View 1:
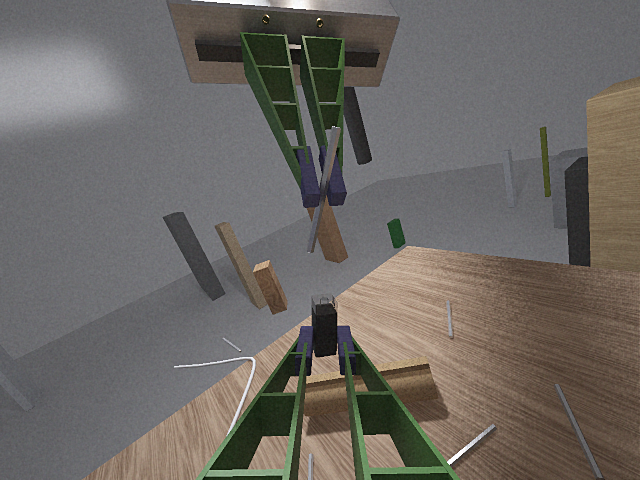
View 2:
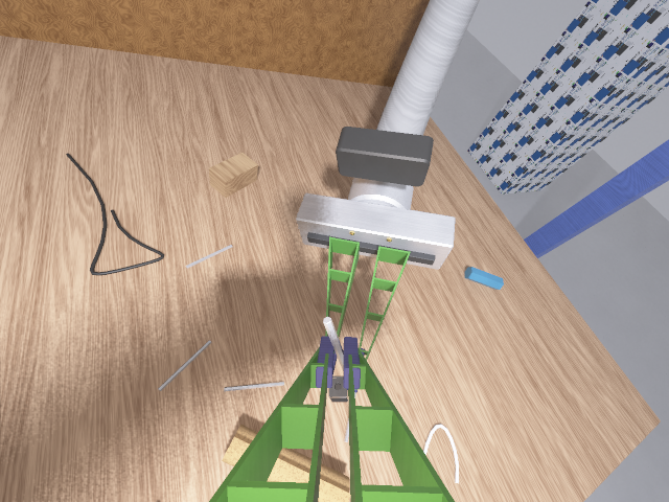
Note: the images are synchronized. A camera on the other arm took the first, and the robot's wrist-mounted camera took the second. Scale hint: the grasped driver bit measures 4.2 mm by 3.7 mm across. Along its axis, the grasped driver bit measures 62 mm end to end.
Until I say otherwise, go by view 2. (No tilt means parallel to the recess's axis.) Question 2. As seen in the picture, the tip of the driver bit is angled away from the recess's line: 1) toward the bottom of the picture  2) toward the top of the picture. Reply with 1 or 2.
1
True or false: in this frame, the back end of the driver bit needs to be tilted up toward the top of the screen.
False
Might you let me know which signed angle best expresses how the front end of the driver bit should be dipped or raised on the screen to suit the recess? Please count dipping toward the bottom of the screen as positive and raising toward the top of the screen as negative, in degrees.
-14°
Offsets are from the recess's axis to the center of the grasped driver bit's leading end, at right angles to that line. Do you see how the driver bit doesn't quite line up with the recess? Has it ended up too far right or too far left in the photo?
It's ended up too far right.
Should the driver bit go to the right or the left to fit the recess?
It should go to the left.
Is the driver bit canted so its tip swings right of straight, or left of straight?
Right
